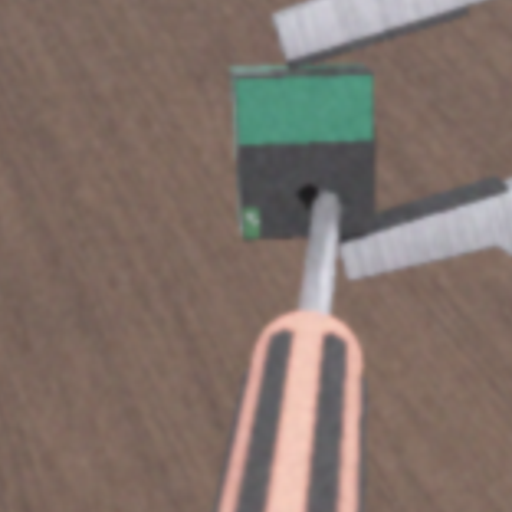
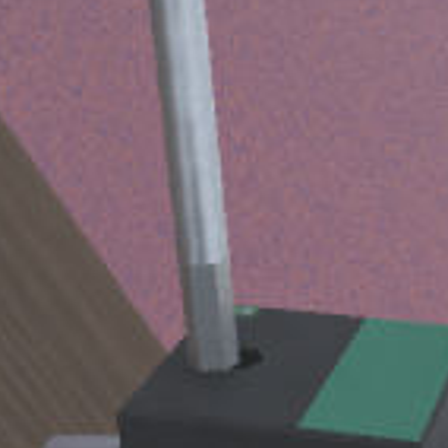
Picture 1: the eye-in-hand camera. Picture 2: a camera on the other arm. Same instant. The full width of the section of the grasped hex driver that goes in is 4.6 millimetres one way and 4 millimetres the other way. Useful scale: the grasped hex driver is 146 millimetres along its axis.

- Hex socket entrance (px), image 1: (309, 197)
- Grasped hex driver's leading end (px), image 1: (327, 203)
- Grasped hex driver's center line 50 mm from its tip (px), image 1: (316, 294)
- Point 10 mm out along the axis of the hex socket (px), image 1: (315, 207)
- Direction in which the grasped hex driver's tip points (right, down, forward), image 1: [0.01, -0.51, 0.86]
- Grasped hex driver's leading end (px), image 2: (214, 366)
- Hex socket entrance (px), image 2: (238, 358)
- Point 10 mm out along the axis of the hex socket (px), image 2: (230, 257)
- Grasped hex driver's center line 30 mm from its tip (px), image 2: (178, 21)
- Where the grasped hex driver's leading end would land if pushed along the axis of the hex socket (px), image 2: (215, 371)
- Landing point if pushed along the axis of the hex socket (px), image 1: (327, 203)

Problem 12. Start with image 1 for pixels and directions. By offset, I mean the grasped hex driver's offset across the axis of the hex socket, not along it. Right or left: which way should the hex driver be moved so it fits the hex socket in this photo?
left

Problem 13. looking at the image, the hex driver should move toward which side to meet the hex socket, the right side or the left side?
the left side

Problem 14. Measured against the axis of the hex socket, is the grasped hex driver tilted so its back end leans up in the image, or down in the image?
Down

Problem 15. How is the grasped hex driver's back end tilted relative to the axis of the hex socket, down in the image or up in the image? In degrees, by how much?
Down, 5 deg

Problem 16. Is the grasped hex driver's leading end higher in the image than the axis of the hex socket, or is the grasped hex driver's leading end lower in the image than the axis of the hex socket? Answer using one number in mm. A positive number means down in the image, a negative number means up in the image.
1.1

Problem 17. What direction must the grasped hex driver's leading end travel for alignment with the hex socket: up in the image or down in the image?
Up

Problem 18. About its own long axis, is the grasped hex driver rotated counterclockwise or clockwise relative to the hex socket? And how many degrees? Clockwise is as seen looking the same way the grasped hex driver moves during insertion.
Counterclockwise, 17 deg

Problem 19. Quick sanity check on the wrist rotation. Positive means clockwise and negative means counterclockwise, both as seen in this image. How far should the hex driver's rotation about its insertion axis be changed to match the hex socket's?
17°

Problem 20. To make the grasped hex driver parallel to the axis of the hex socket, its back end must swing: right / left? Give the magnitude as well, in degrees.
Right, 8 deg

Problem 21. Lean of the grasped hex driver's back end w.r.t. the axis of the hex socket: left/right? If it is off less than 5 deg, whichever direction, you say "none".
Left

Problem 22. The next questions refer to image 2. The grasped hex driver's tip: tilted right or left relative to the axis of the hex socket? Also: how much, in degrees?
Right, 1 deg
